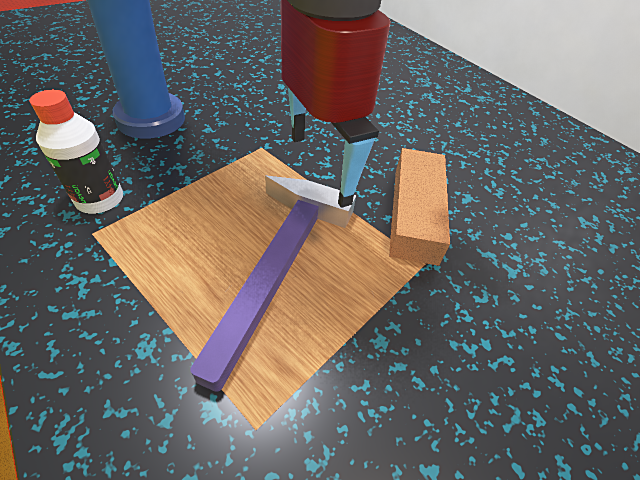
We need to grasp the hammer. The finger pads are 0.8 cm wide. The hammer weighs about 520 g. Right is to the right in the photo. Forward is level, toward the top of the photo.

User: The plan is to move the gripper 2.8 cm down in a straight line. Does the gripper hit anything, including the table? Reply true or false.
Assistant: false
